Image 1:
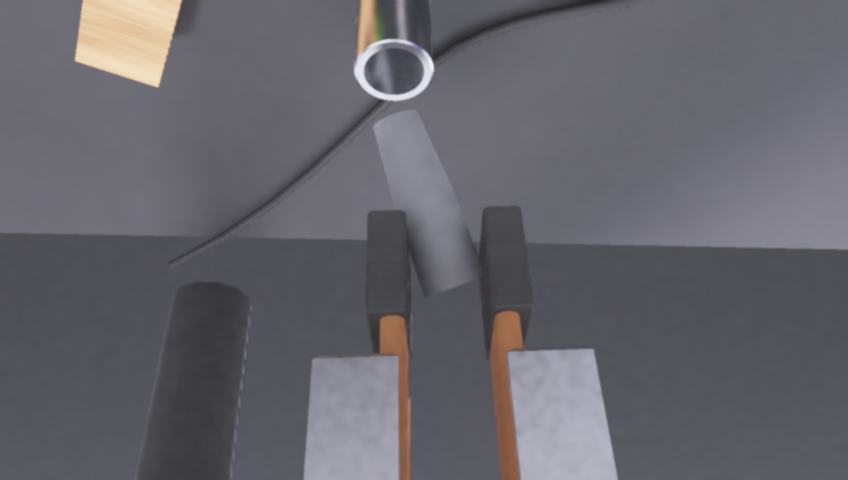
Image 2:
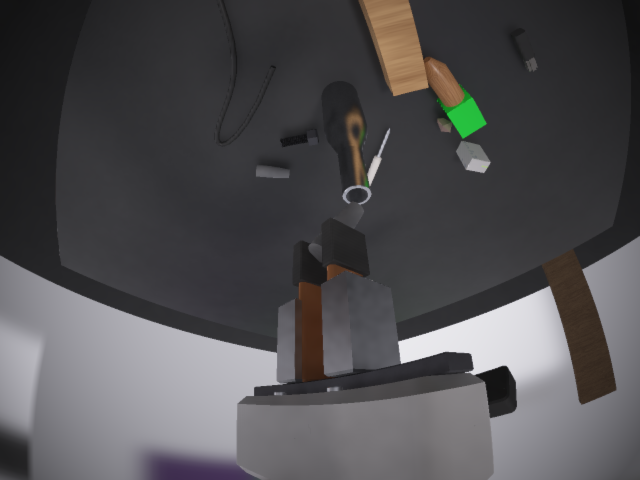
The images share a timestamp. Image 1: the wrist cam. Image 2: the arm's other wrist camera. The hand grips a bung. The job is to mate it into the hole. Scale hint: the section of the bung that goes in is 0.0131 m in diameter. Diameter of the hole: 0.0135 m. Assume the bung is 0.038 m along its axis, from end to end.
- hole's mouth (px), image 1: x=393, y=72
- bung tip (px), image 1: x=395, y=119
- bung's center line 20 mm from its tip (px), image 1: x=426, y=206
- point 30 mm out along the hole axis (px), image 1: x=394, y=176
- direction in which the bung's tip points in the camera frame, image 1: [-0.34, -0.94, 0.07]
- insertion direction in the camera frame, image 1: [-0.03, -0.82, 0.57]
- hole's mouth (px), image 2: x=357, y=195
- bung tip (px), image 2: x=355, y=208
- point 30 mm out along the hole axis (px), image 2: x=363, y=236
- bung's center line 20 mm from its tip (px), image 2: x=338, y=230
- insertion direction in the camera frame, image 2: [-0.03, -0.82, 0.57]
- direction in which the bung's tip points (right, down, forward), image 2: [0.54, -0.65, 0.53]
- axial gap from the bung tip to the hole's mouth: 12 mm
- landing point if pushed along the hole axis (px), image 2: x=353, y=194
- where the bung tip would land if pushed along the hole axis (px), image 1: x=395, y=81
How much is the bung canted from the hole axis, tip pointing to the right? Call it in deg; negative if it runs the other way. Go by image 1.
-19
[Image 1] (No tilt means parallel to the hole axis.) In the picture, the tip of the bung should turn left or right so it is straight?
right
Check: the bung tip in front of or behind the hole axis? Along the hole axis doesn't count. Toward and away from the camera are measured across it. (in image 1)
behind
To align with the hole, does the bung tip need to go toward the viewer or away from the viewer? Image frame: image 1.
toward
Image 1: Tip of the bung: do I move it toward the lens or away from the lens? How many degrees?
Away from the lens, 29°
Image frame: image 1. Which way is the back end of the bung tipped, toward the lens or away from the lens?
Away from the lens
